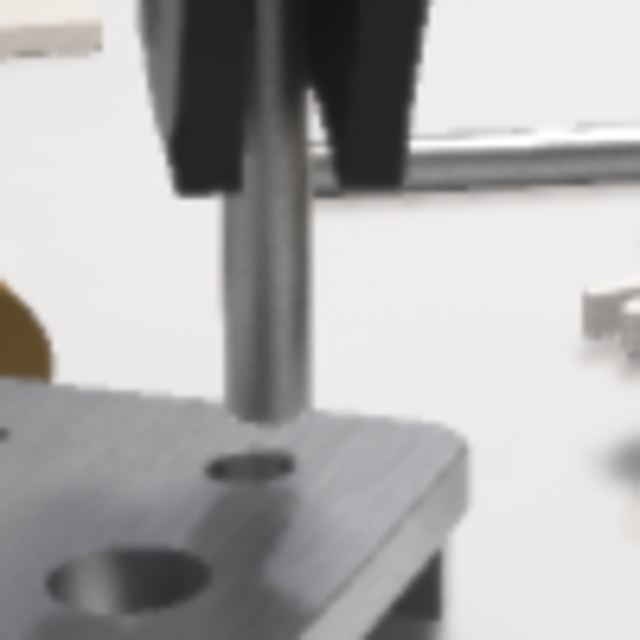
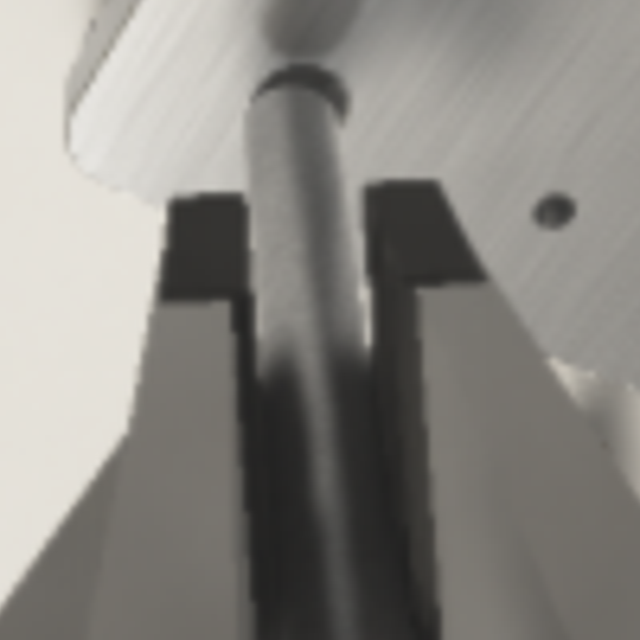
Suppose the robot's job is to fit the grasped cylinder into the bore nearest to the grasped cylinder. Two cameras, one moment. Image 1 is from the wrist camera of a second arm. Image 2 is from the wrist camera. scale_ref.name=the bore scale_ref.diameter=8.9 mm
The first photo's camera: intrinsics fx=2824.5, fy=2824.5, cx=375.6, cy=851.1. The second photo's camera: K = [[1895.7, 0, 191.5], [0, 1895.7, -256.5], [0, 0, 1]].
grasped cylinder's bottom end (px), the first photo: (268, 411)
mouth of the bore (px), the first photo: (249, 464)
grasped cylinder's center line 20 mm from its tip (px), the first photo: (266, 208)
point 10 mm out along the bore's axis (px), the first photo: (243, 368)
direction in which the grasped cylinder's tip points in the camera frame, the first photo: [-0.01, 0.88, 0.48]
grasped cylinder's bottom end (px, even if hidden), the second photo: (289, 122)
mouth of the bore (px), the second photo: (300, 107)
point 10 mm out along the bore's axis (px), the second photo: (313, 174)
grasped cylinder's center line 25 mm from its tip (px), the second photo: (310, 316)
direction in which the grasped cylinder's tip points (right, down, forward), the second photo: [-0.02, -0.44, 0.90]
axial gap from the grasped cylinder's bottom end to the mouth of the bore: 7 mm
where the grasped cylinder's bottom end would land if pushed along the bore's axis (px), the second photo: (281, 78)
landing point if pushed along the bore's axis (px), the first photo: (271, 475)
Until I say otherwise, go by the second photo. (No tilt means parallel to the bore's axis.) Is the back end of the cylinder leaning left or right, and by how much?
Left, 2°
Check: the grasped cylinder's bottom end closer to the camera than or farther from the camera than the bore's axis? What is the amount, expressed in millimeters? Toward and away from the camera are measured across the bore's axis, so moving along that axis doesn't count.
4 mm closer
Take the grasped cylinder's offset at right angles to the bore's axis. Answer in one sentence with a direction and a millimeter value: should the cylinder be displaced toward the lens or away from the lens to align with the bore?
It should be displaced 4 mm away from the lens.
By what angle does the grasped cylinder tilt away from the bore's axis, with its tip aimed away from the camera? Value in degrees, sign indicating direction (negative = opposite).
0
